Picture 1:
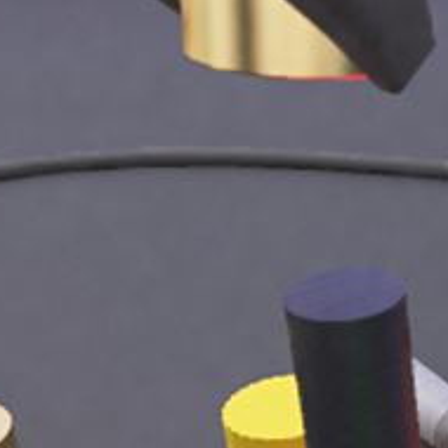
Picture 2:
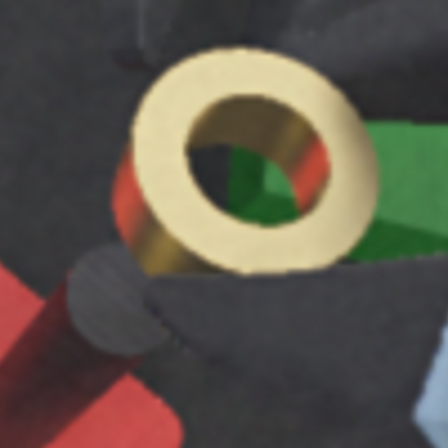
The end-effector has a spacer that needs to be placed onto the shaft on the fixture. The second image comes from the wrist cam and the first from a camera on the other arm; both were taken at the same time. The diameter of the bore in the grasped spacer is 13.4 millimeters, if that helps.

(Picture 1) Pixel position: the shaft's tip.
(344, 293)

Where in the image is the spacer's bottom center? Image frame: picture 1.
(306, 53)

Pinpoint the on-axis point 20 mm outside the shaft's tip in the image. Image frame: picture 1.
(321, 110)

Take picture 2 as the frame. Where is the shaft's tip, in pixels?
(123, 298)

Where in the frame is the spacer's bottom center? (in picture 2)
(231, 206)

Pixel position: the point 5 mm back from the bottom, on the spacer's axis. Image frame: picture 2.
(245, 182)

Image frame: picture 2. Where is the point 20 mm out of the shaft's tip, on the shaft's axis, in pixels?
(186, 232)

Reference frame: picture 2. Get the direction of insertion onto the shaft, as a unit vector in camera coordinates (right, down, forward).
[-0.39, 0.34, 0.86]

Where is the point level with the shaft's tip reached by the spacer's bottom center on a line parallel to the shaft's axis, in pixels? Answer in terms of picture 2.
(142, 297)

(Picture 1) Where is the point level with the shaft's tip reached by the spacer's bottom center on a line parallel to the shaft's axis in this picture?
(338, 302)

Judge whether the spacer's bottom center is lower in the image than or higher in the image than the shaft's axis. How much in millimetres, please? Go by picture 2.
0 mm

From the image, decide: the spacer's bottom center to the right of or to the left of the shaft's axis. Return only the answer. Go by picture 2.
right

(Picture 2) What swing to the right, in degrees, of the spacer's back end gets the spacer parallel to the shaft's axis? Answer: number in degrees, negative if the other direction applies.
7

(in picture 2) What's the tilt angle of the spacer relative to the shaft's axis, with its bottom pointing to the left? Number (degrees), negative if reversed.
-7

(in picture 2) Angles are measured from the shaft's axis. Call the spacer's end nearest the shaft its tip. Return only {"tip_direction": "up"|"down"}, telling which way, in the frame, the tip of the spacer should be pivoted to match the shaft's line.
{"tip_direction": "up"}

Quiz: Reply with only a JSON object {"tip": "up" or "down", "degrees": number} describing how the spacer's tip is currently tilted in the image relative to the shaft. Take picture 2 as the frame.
{"tip": "down", "degrees": 3}

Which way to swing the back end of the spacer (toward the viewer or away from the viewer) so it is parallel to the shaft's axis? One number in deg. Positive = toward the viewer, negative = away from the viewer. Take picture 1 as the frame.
4

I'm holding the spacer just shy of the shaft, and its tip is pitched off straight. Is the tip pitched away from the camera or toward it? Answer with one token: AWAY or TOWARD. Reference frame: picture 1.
TOWARD

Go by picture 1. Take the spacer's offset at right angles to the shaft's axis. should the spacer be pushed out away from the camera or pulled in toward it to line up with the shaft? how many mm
pushed out away from the camera, 2 mm
